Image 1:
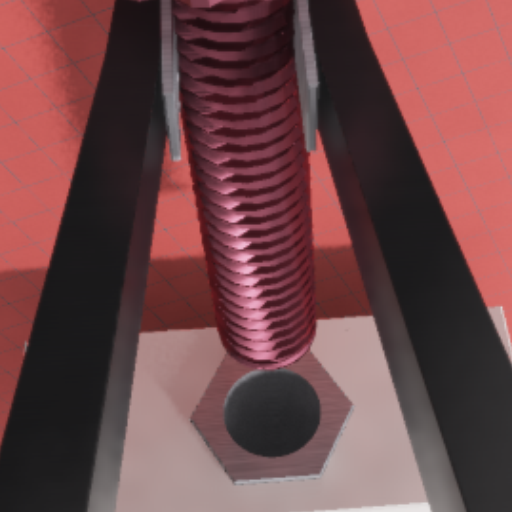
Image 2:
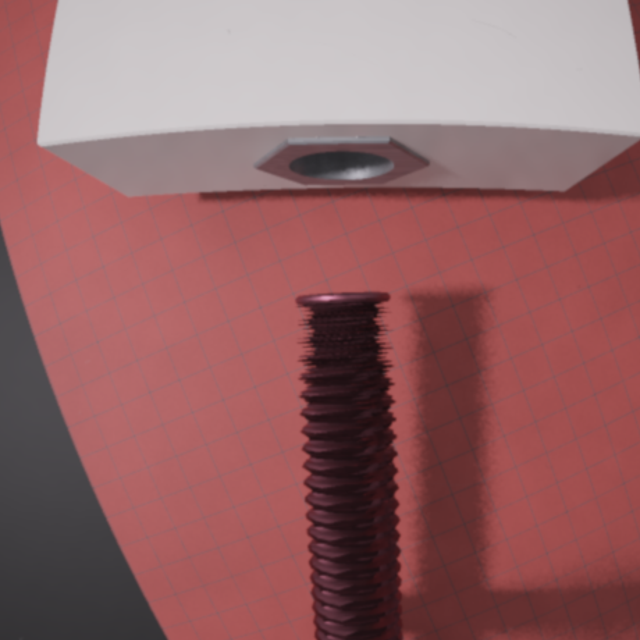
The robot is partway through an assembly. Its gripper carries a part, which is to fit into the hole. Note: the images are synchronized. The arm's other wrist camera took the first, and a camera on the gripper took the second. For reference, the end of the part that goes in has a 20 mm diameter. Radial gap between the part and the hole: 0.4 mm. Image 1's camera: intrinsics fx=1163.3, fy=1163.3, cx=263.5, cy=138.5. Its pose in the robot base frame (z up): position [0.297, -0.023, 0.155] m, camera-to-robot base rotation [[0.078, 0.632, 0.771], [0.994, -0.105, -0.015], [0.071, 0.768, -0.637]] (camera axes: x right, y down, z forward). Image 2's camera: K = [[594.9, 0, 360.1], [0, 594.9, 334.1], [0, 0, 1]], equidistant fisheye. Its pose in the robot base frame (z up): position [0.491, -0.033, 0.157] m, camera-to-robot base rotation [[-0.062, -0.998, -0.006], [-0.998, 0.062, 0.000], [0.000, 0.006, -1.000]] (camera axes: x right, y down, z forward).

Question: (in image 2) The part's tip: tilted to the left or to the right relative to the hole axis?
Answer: left
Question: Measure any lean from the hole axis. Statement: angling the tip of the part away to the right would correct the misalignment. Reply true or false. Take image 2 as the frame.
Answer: true
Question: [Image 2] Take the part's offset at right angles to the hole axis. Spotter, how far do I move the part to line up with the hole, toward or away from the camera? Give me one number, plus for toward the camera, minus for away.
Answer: +5 mm
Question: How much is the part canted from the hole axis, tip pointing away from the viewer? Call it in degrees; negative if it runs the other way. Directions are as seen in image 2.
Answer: -1.1
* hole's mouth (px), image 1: (272, 411)
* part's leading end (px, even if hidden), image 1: (267, 328)
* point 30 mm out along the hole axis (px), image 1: (268, 339)
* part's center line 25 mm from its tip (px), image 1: (259, 256)
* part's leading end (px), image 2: (342, 294)
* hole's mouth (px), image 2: (341, 166)
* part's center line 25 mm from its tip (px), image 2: (348, 417)
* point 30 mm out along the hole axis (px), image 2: (342, 318)
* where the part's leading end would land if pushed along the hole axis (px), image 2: (342, 173)
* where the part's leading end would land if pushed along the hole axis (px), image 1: (270, 388)
